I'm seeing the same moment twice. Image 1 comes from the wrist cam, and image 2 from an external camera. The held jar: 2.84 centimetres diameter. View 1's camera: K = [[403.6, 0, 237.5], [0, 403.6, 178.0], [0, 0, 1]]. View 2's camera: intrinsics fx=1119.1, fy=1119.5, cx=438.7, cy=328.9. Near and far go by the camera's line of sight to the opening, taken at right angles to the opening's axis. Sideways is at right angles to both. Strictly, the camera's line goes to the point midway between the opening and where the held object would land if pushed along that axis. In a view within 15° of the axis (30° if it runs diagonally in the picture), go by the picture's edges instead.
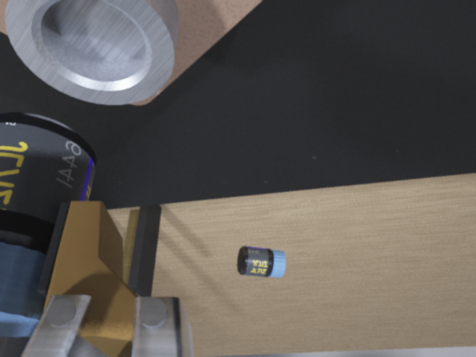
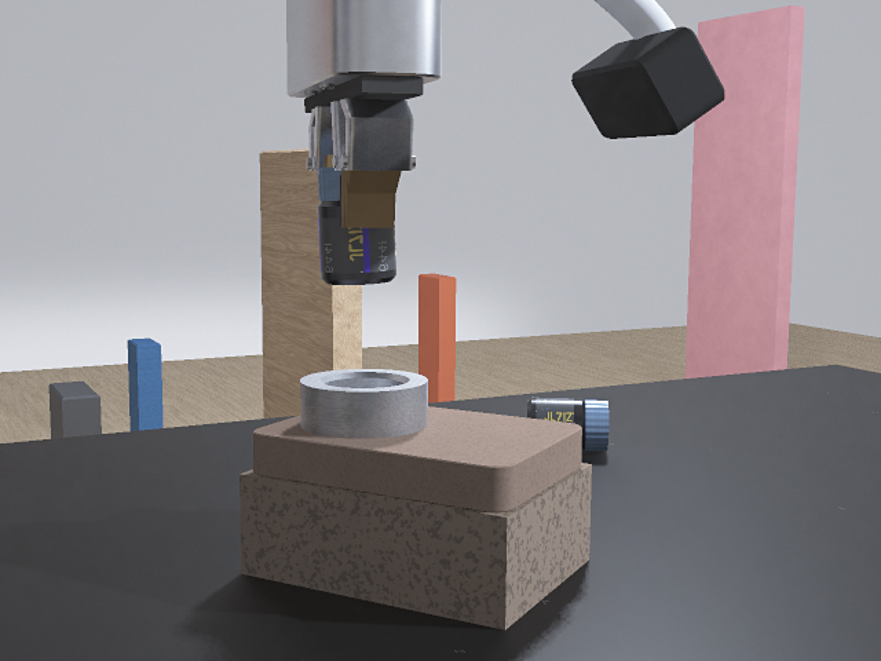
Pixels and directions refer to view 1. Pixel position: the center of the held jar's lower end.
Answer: (38, 144)
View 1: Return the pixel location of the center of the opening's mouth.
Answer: (93, 48)
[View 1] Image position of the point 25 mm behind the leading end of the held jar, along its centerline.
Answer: (8, 238)
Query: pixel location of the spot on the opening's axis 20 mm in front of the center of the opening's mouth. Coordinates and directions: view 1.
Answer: (79, 96)
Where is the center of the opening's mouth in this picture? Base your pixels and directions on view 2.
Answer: (364, 379)
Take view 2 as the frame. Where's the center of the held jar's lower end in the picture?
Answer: (358, 281)
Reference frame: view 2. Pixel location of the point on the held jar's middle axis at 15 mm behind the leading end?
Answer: (357, 241)
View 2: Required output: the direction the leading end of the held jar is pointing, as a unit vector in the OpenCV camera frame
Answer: [0.03, 0.99, 0.14]
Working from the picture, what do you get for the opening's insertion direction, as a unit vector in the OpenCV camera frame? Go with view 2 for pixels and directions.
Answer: [-0.01, 0.99, 0.13]
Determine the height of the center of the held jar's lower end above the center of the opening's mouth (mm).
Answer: 36.2 mm
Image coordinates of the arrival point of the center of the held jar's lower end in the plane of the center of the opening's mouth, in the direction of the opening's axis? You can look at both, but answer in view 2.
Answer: (359, 376)
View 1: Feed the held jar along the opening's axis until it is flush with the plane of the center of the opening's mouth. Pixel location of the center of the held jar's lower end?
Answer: (72, 49)
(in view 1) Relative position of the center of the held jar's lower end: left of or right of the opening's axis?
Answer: left
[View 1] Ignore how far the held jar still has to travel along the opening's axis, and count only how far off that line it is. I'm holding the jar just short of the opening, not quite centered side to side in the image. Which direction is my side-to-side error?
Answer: Leftward.
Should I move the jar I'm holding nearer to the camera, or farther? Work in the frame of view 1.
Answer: I should move it nearer.
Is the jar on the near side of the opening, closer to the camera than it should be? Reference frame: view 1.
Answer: No
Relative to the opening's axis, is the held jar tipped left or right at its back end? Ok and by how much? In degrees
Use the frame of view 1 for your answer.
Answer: right, 1°
